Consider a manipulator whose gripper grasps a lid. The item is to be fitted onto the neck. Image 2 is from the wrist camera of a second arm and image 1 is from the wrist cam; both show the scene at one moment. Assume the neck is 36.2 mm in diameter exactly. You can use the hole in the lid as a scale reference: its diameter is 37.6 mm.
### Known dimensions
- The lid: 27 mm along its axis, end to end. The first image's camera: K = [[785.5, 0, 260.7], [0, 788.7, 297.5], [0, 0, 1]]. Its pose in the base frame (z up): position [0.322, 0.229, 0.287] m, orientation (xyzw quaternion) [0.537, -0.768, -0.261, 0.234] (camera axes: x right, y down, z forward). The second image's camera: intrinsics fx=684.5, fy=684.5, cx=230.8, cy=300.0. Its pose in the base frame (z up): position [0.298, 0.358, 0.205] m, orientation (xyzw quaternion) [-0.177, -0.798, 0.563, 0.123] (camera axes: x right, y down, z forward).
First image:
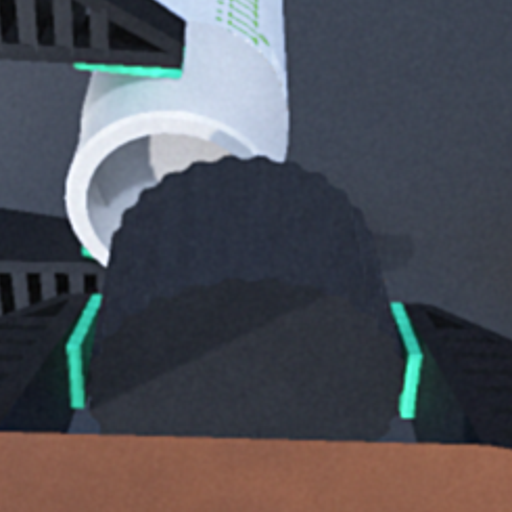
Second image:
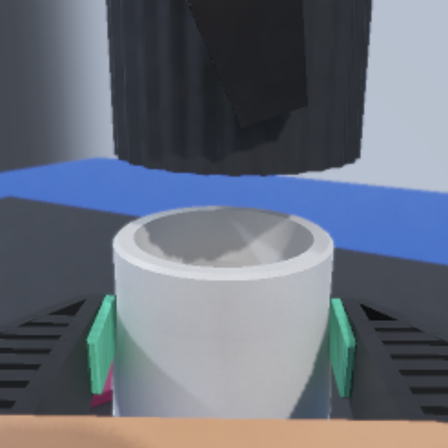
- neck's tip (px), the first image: (175, 211)
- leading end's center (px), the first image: (242, 270)
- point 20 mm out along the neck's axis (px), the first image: (164, 290)
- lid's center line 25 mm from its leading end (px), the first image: (246, 387)
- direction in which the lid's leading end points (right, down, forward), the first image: [-0.04, -0.66, 0.75]
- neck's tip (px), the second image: (223, 235)
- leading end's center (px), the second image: (237, 151)
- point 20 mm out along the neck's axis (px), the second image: (225, 111)
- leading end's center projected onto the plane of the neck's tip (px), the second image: (236, 214)
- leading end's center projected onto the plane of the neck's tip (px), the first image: (243, 228)
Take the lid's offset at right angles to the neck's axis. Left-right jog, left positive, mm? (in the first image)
11.8 mm
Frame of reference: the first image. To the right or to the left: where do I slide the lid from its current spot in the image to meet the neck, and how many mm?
To the left, 11.8 mm
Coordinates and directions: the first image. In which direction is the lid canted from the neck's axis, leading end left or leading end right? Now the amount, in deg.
left, 2°
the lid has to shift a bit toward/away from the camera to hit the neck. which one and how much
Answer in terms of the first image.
toward, 2.1 mm
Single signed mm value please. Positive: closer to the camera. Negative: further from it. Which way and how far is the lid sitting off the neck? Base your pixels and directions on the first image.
-2.1
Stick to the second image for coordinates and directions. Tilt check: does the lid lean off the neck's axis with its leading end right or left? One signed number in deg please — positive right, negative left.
0
